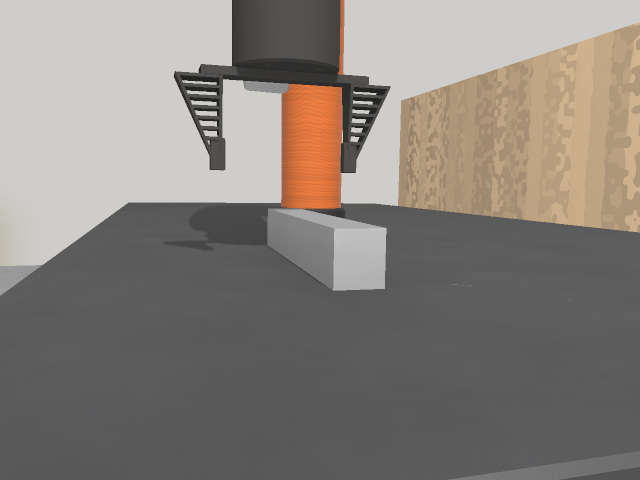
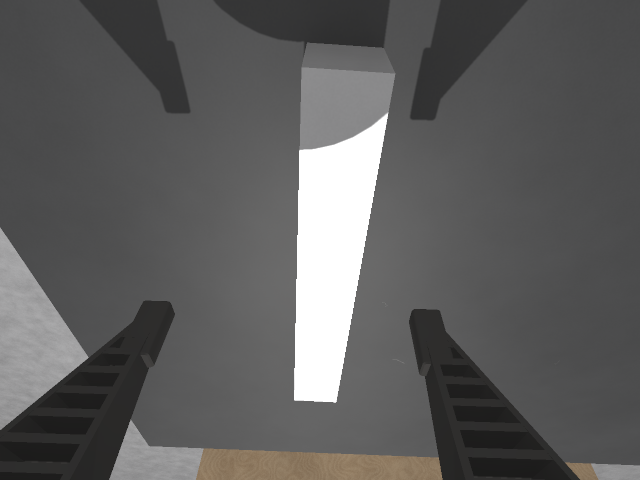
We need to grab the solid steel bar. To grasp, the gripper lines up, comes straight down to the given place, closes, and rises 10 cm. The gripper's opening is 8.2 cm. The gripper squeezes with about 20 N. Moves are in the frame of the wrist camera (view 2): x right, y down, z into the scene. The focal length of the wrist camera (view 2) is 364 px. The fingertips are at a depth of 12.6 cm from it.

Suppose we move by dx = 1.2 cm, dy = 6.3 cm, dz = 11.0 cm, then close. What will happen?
It swings in the fingers, since they grip too far from its center of mass.
